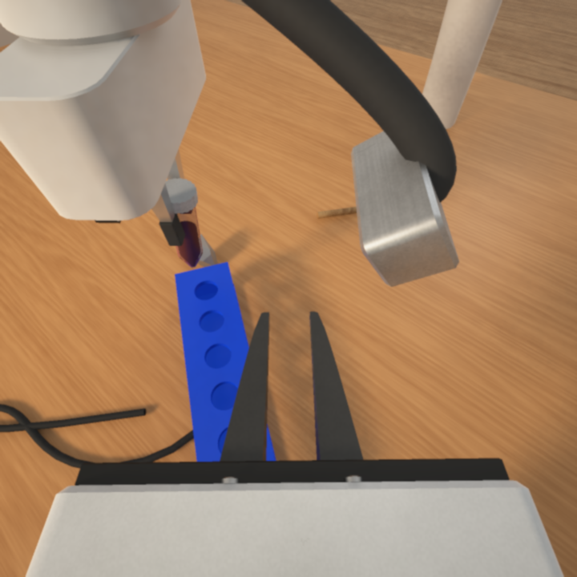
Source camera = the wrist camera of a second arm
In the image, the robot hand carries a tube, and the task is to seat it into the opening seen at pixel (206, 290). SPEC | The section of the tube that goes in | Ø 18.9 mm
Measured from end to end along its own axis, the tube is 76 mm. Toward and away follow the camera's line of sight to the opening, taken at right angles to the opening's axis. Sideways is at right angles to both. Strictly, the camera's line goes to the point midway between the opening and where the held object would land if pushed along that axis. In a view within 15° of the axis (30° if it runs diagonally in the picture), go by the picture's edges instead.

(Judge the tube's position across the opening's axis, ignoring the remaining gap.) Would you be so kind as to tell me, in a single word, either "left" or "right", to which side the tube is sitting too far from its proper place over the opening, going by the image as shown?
left
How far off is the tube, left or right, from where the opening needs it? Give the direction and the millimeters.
2.2 mm left
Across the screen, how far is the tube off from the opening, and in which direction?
2.2 mm to the left
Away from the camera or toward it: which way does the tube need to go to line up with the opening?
toward
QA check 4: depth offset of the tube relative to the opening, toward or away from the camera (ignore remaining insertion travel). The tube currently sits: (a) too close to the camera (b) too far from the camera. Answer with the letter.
b
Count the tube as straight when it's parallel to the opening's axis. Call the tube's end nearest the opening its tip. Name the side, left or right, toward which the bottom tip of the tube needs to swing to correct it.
right
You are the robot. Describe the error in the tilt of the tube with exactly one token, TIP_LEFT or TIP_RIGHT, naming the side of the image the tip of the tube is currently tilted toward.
TIP_LEFT
